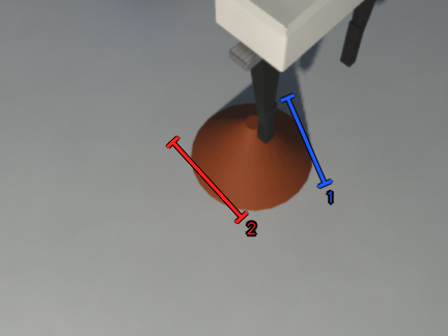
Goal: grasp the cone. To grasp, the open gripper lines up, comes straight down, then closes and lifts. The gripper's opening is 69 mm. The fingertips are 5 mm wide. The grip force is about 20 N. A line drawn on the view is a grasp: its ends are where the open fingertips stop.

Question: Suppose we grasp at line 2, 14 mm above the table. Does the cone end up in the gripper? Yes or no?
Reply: No
